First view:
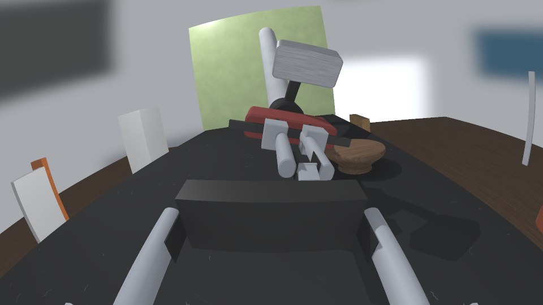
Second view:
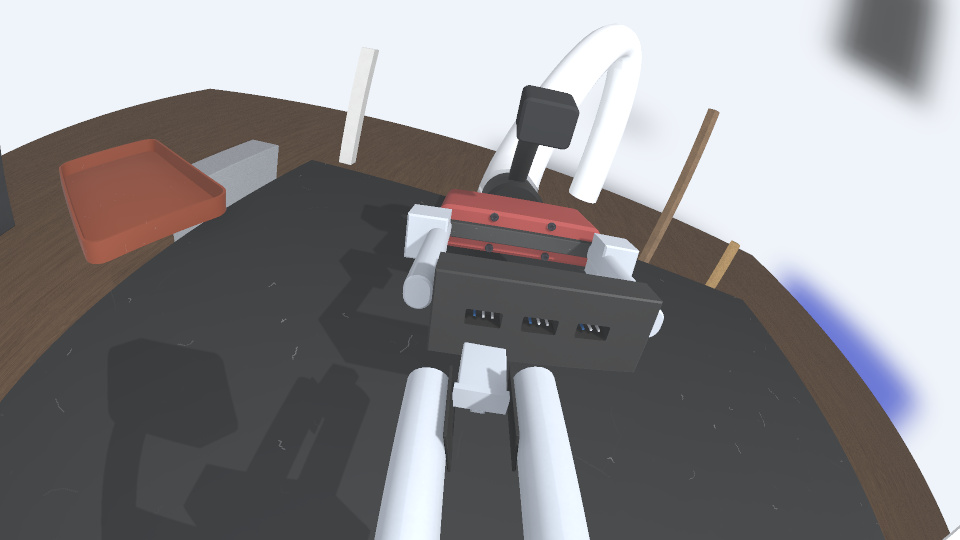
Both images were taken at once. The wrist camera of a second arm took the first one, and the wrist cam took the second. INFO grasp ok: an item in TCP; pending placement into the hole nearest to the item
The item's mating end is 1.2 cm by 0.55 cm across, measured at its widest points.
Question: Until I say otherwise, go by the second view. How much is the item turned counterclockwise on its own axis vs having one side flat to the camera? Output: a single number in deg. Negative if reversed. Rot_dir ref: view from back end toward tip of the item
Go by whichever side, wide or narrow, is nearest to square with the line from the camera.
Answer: -7
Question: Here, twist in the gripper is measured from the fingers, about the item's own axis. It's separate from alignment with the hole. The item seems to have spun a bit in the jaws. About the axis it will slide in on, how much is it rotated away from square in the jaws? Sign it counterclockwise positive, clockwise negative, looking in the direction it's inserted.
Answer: -11°
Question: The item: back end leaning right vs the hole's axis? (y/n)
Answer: No
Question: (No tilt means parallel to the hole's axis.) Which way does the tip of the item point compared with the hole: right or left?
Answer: Right
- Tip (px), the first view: x=310, y=184
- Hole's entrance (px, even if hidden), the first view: x=316, y=205
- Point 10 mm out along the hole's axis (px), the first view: x=312, y=193
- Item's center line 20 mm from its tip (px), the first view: x=306, y=167
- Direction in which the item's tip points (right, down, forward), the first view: [-0.04, 0.42, -0.91]
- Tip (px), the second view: x=483, y=352
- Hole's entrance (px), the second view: x=483, y=318
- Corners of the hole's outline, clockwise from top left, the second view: x=466, y=308, x=503, y=313, x=500, y=328, x=463, y=323
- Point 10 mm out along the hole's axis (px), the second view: x=483, y=335
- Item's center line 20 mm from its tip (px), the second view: x=480, y=400
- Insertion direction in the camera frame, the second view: [0.01, -0.39, 0.92]
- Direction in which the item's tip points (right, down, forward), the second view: [0.05, -0.38, 0.92]
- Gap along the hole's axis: 1.92 cm
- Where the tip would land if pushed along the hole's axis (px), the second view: x=483, y=318
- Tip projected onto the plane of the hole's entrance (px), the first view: x=316, y=205
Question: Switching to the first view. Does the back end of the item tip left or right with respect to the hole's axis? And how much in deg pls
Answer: Right, 2°
